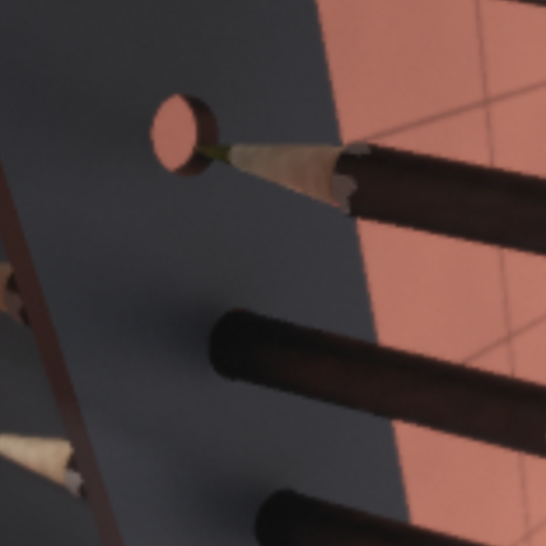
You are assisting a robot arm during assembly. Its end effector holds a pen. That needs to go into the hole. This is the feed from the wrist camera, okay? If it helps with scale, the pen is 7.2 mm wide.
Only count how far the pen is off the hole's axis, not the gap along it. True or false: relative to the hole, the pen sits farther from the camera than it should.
True

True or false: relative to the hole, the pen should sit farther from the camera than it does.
False

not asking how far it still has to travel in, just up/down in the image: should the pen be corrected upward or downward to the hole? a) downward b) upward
b

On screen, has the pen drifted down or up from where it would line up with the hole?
Down

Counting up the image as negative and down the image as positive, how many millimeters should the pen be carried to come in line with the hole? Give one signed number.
-0.9 mm

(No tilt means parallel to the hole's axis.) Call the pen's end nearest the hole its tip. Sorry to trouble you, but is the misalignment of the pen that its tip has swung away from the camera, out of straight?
No

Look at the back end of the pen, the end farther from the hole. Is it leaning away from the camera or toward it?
Away
